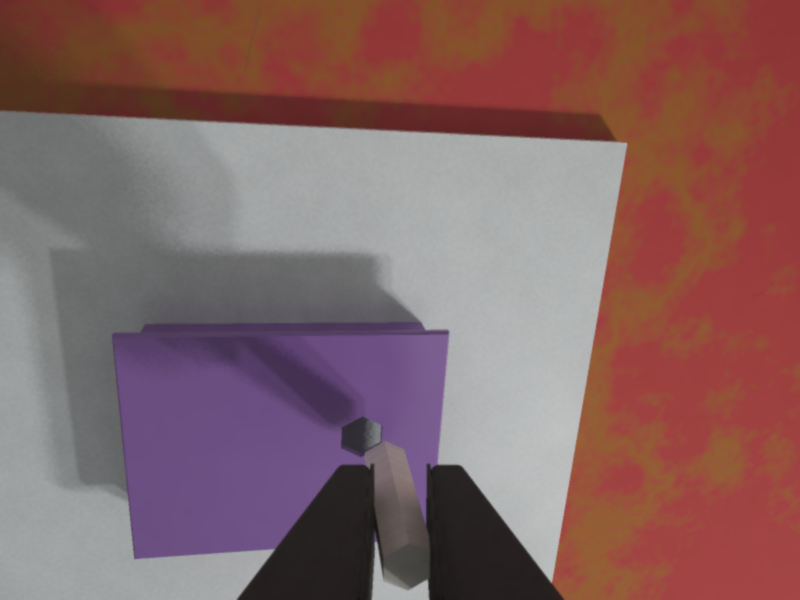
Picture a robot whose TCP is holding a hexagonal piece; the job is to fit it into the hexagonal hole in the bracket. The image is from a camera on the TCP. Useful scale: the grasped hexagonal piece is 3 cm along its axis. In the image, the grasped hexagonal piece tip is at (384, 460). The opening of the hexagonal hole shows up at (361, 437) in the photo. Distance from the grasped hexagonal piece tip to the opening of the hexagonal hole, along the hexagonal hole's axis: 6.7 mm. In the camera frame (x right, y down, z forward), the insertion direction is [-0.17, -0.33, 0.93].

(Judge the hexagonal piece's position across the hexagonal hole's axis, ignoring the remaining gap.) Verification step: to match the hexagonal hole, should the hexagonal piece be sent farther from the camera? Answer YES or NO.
NO

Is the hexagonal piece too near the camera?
No

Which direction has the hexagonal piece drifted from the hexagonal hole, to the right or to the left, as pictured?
It has drifted to the right.

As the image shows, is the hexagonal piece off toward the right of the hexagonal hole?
Yes

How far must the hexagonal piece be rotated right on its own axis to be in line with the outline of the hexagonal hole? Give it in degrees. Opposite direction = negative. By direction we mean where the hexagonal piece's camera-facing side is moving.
3

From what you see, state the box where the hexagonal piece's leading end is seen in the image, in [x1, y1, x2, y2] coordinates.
[365, 442, 404, 479]

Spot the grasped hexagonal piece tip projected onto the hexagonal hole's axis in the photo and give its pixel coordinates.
(365, 454)

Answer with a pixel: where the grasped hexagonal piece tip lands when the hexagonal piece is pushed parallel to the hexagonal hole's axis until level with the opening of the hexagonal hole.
(380, 443)
